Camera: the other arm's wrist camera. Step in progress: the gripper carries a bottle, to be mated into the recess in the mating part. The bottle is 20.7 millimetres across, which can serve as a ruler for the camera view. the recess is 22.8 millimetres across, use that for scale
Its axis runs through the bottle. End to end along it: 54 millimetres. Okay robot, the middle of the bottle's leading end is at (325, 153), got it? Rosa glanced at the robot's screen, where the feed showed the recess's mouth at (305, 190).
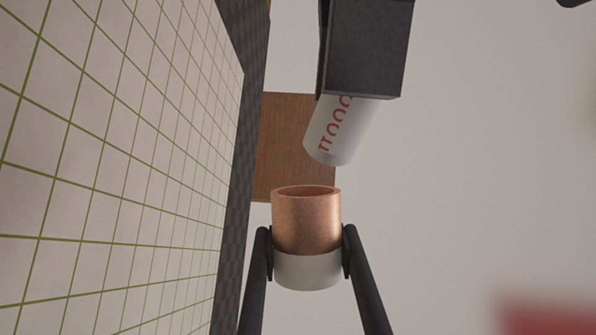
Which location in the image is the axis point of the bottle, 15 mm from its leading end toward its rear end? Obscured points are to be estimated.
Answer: (339, 121)
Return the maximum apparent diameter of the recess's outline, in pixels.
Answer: 57
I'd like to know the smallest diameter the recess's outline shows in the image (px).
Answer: 11
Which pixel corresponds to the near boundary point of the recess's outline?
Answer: (304, 196)
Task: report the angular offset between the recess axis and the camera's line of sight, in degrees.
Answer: 79
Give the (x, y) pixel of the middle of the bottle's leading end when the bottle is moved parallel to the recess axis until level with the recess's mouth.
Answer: (326, 189)
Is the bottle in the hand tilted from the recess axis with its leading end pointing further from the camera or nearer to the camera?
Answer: further
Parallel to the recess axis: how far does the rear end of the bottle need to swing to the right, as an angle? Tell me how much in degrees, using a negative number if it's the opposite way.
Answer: -21
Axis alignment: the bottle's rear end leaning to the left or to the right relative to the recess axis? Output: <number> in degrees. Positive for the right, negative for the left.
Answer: 21
